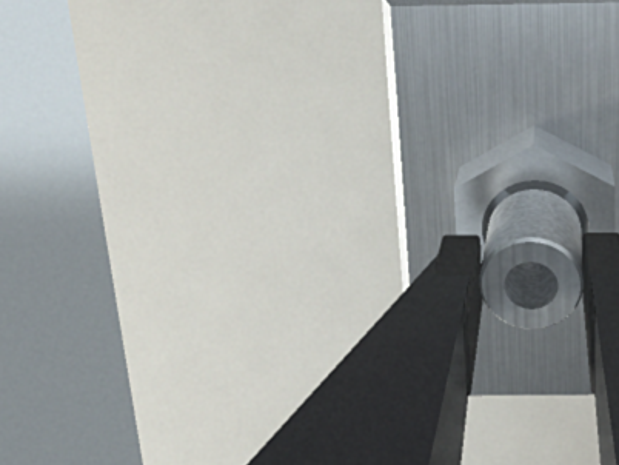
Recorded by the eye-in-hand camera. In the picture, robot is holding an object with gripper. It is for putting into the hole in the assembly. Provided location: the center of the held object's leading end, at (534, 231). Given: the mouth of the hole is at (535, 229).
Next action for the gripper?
Shift the object 1.6 mm away from the viewer. Then guide it straight in.
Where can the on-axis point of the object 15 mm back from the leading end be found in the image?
(531, 283)
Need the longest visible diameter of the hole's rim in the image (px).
107 px
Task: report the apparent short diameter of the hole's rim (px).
96 px
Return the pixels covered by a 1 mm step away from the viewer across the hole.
4.9
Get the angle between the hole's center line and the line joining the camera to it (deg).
30°
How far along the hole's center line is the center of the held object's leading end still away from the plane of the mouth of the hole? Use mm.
3.3 mm
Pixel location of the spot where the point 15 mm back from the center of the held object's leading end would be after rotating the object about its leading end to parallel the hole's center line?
(532, 282)
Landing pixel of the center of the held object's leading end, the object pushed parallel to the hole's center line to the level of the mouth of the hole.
(535, 221)
